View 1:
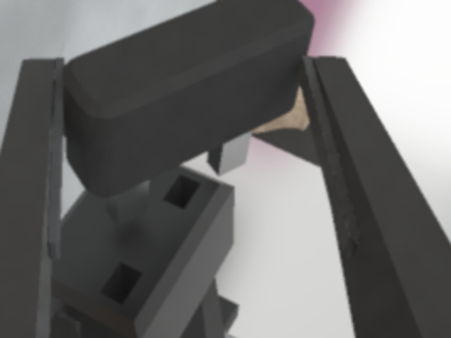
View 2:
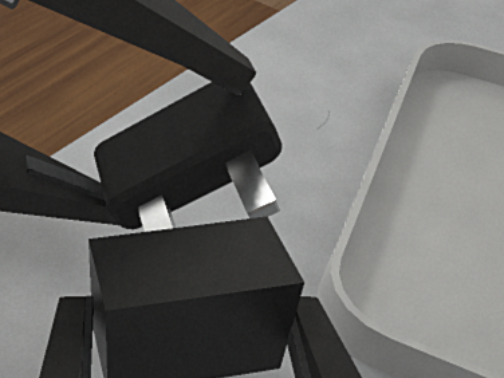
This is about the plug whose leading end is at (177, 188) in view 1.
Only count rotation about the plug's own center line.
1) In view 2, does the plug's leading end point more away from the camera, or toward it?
Toward
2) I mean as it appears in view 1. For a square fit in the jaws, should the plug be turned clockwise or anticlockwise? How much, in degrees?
Clockwise, 28.7°
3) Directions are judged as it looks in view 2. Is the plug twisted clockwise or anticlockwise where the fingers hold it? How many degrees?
Clockwise, 28.7°
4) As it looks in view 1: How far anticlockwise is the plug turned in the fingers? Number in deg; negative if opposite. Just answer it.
28.7
